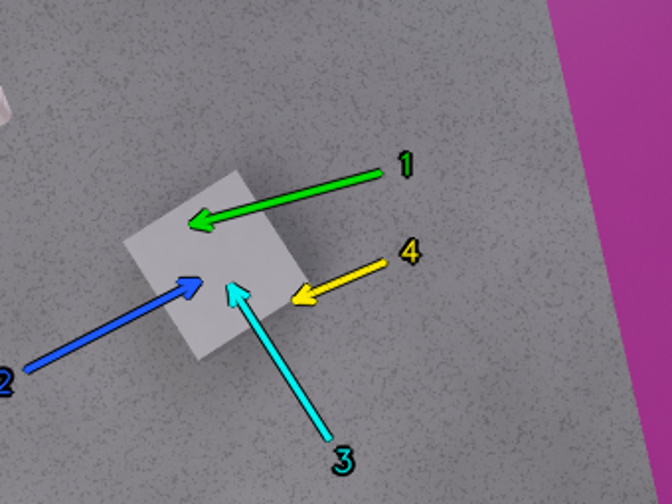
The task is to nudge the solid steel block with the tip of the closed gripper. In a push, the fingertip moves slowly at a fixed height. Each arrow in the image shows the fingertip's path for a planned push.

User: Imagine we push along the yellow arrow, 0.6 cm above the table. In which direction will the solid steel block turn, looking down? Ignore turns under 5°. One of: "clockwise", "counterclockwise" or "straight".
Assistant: clockwise
